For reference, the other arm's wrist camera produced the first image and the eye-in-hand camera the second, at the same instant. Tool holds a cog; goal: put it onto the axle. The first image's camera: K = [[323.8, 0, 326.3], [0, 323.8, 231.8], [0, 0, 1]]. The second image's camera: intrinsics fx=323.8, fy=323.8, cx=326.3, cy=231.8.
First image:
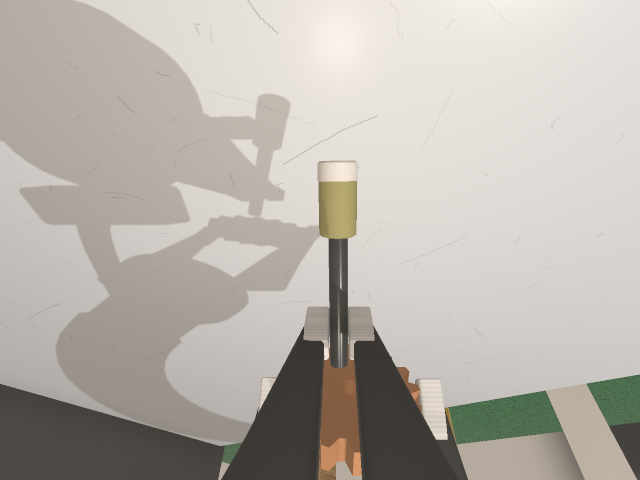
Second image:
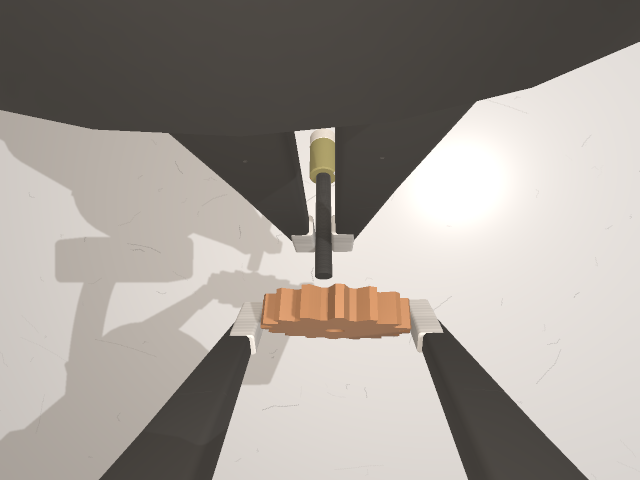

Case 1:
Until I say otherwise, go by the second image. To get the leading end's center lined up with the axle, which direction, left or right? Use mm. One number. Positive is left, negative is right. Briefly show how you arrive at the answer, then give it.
Leading end at [335, 302], axle at [323, 276]
Gap along the axis ≈ 10.7 mm
Pushed straight on, it lands at [335, 276]
Its miss has a component of 11.4 px right
Scale that way ≈ 2.56 px/mm
Offset = 11.4 / 2.56 = 4.5 mm
Final answer: 4.5
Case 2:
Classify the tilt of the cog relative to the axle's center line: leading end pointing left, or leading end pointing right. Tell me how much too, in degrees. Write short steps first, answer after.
Leading end at [335, 302]
10 mm back along its center line: [335, 330]
If it were straight, that would be at [336, 330]
The difference has a component of 1.0 px left
At about 2.77 px/mm, that's 1.0 / 2.77 = 0.4 mm
Its tail end leans asin(0.4 / 10) = 2° that way, so its leading end points right
Final answer: 2 deg right
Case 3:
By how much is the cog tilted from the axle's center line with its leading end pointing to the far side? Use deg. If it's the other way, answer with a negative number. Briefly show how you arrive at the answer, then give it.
If it were straight, the cog would be seen about 72° from end-on
It's seen about 78° from end-on
Its tail end leans 78 - 72 = 6° to the far side, so its leading end points to the near side
Final answer: -6
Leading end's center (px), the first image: [350, 387]
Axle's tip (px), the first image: [339, 362]
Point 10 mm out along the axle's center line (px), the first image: [339, 386]
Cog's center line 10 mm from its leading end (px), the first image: [349, 407]
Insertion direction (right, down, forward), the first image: [-0.02, -0.98, -0.19]
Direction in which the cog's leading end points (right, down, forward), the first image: [0.02, -0.96, -0.29]
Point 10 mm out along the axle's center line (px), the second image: [323, 301]
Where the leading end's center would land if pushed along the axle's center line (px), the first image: [350, 362]
